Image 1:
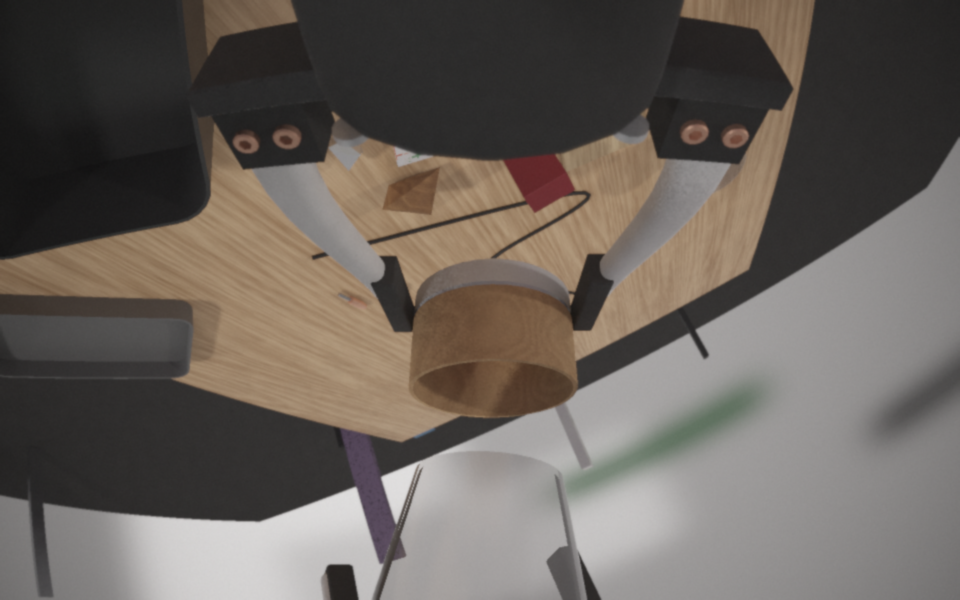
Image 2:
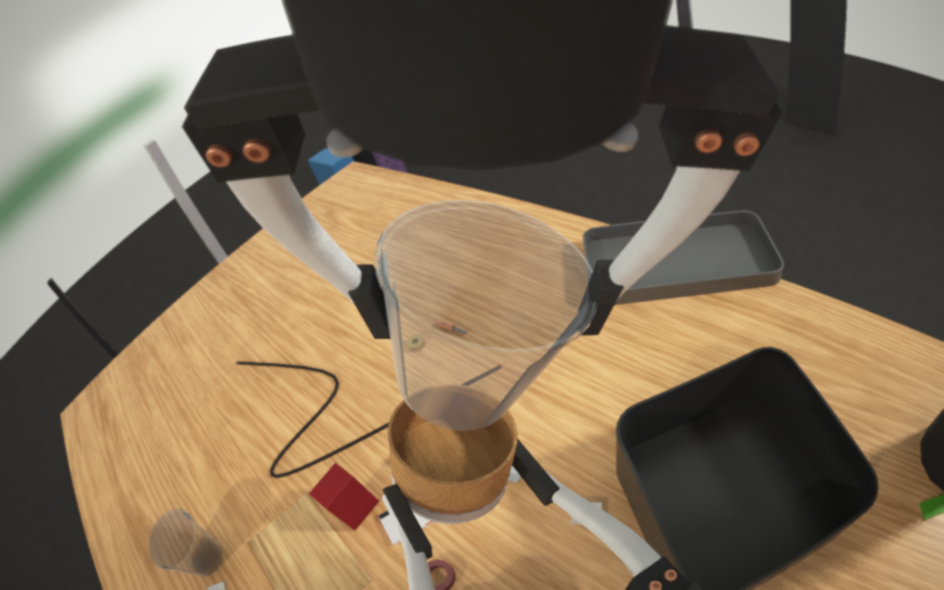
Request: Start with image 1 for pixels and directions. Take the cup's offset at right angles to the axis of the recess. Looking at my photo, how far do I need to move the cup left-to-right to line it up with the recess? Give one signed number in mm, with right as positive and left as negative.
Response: +1.4 mm

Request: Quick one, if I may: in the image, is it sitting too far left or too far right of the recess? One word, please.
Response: left

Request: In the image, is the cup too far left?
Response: Yes

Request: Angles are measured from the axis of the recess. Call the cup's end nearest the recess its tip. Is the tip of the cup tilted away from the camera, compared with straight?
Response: Yes

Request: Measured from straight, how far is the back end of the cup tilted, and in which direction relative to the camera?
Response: 10°, toward the camera

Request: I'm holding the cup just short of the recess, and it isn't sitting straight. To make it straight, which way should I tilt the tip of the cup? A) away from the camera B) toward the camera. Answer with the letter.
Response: B

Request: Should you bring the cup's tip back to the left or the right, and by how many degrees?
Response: The left, 3°

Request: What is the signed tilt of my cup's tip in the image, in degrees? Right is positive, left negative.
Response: 3°

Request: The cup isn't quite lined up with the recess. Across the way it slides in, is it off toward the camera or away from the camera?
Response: away

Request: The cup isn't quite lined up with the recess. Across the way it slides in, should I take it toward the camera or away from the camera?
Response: toward
